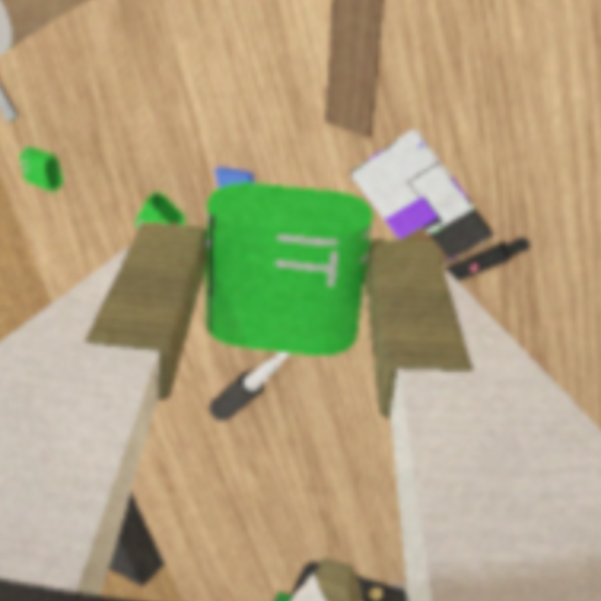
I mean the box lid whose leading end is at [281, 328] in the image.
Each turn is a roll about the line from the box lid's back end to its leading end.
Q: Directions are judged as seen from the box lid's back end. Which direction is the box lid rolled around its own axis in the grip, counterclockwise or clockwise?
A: Clockwise
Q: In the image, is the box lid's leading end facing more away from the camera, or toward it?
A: Away
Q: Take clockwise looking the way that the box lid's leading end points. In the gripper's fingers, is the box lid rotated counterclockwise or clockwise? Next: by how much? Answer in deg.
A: 4.4° clockwise
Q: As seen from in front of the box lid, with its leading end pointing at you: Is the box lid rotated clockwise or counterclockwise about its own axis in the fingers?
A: Counterclockwise
